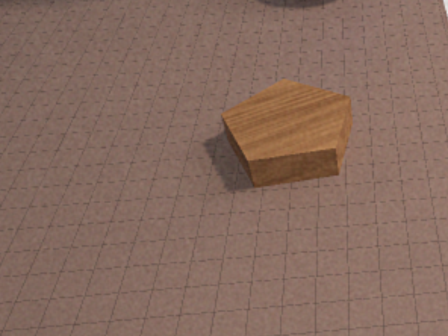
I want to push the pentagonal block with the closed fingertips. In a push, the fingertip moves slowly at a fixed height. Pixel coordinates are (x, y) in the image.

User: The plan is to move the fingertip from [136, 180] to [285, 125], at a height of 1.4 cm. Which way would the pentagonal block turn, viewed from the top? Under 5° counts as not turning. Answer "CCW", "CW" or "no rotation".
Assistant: no rotation

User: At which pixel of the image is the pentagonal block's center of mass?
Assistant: [290, 131]

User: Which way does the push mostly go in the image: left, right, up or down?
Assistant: right
